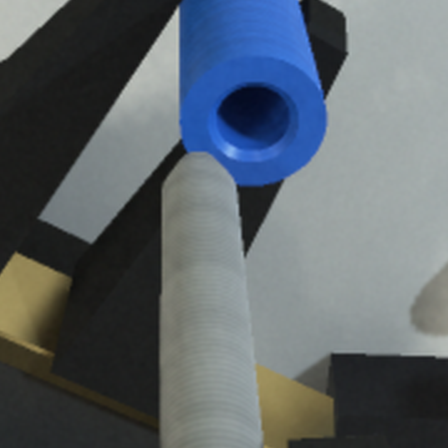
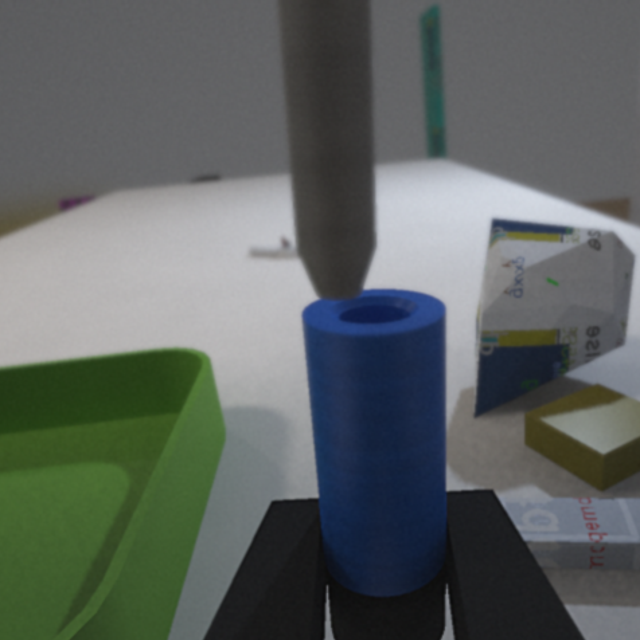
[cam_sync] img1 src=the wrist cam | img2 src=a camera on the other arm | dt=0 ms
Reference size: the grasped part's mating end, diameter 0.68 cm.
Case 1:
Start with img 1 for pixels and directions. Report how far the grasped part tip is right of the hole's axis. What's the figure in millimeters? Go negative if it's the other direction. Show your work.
Tip at (198, 169), hole at (253, 122)
Gap along the axis ≈ 3.4 mm
Pushed straight in, it lands at (197, 151)
Its miss has a component of 58.2 px left
Scale that way ≈ 10.49 px/mm
Offset = 58.2 / 10.49 = 5.5 mm
Final answer: -5.5

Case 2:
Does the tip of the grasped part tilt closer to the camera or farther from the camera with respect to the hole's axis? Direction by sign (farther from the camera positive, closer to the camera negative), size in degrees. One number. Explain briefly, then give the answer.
Tip at (198, 169)
30 mm back along its center line: (209, 402)
If it were straight, that would be at (206, 394)
The difference has a component of 7.9 px farther from the camera
At about 10.94 px/mm, that's 7.9 / 10.94 = 0.7 mm
Its back end leans asin(0.7 / 30) = 1° that way, so its tip points closer to the camera
Final answer: -1

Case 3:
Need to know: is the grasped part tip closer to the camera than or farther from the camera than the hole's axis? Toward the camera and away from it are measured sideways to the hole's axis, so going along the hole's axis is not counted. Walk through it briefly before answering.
Img 1: tip at (198, 169), hole at (253, 122)
Img 2: tip at (338, 293), hole at (373, 308)
Let g be the gap along the axis, d the offset away from img 1's camera, and s the offset to the right in img 1
s ≈ -5.5 mm
In img 1 it looks 3.6 mm out along the axis: 0.48 g + 0.87 d + 0.05 s = 3.6
In img 2 it looks 1.5 mm out along the axis: 0.95 g - 0.25 d + 0.19 s = 1.5
Solving: g = 3.4 mm, d = 2.6 mm
Final answer: farther
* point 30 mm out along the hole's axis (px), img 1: (280, 327)
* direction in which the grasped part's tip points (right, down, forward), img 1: [-0.04, -0.50, 0.86]
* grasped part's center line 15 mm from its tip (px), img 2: (329, 106)
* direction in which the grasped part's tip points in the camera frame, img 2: [0.02, 0.93, 0.38]
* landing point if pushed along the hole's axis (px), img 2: (341, 329)
